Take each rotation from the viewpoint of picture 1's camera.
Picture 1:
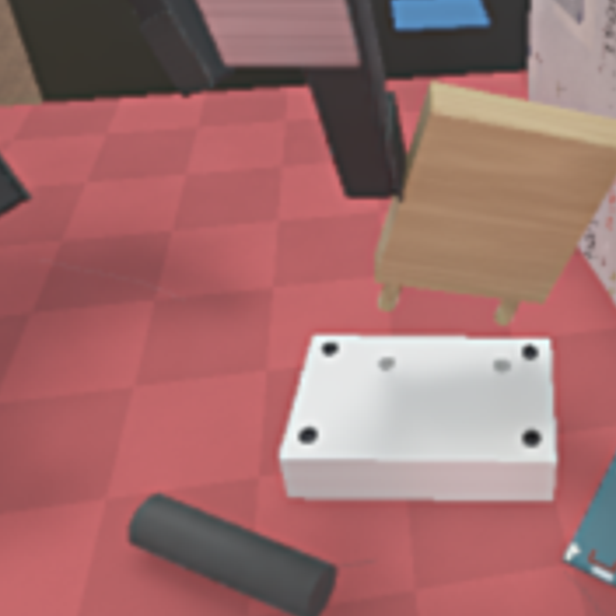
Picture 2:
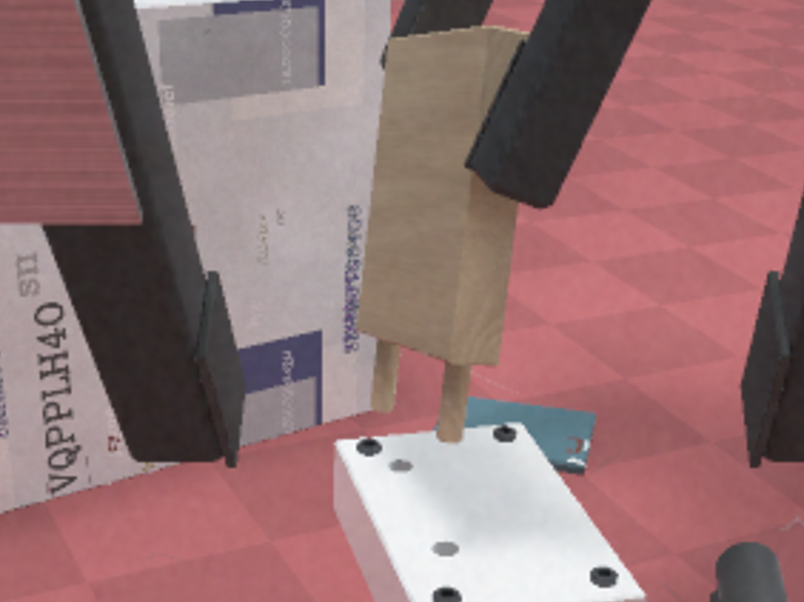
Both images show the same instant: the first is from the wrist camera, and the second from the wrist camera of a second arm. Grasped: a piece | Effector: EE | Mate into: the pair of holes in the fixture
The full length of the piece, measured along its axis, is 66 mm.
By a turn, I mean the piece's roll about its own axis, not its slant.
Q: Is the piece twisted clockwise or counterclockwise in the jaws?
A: Counterclockwise
